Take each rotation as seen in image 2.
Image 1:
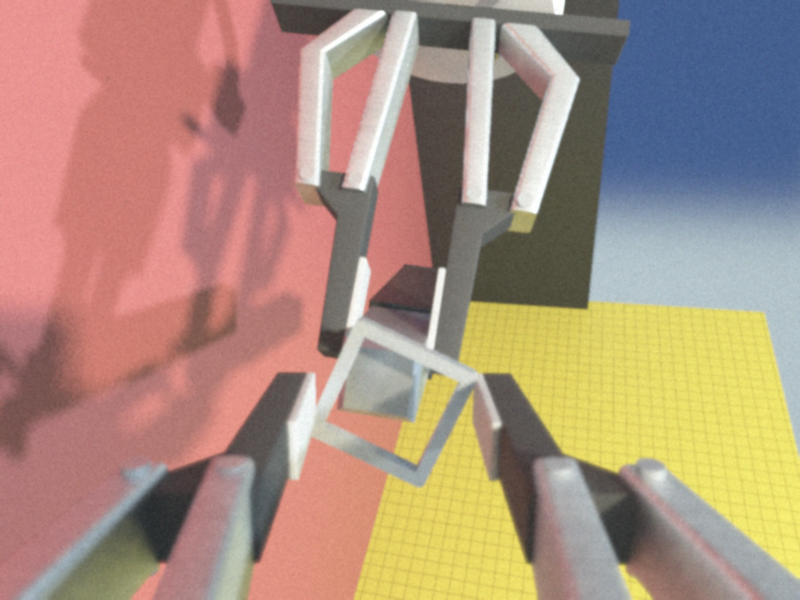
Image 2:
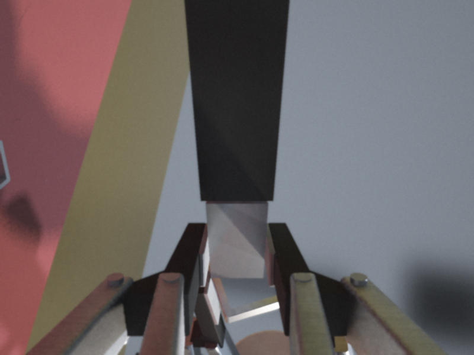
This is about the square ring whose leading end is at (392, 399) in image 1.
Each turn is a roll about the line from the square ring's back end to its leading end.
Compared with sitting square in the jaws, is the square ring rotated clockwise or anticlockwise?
anticlockwise
